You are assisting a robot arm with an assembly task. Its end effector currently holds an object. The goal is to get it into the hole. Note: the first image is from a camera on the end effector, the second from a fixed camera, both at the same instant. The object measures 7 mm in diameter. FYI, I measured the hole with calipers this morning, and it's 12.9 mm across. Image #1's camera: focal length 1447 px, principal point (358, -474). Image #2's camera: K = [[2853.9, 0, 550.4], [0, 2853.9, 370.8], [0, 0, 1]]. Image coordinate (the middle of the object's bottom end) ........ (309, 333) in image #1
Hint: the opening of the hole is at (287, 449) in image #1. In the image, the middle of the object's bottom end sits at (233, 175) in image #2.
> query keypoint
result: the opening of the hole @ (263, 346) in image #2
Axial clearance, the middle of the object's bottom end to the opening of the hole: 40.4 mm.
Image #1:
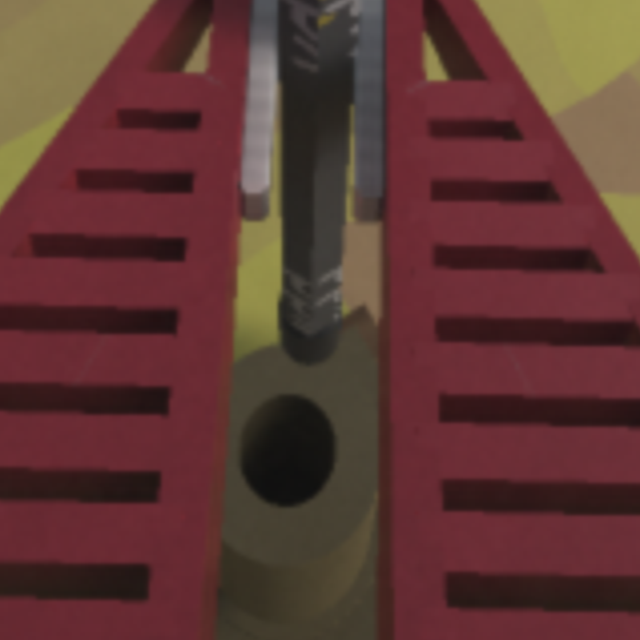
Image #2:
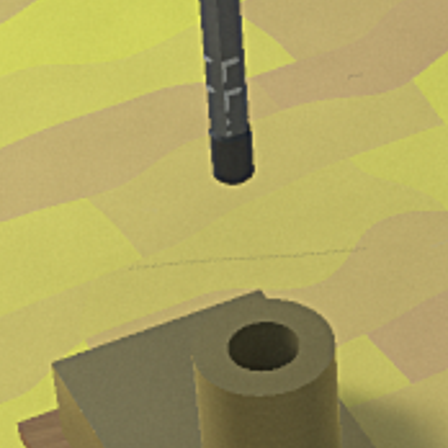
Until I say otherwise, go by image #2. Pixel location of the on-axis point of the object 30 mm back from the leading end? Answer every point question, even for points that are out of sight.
(222, 30)
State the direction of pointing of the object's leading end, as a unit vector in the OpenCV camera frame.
[-0.01, 0.73, 0.69]
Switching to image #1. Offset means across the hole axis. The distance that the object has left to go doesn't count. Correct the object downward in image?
Yes
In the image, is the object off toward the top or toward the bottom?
Top
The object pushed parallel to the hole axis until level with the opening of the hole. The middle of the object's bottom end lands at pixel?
(305, 434)
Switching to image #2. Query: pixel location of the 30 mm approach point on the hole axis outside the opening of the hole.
(252, 217)
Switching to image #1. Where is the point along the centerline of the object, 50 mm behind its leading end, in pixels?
(314, 148)
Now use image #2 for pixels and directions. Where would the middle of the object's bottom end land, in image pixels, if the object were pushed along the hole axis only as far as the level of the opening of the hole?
(249, 352)
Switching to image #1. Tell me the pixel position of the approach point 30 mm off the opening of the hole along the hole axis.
(288, 378)
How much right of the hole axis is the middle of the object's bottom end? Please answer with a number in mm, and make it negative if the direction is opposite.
2
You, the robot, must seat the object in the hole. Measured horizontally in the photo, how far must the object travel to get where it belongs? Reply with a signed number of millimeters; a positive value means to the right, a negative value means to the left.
-2 mm
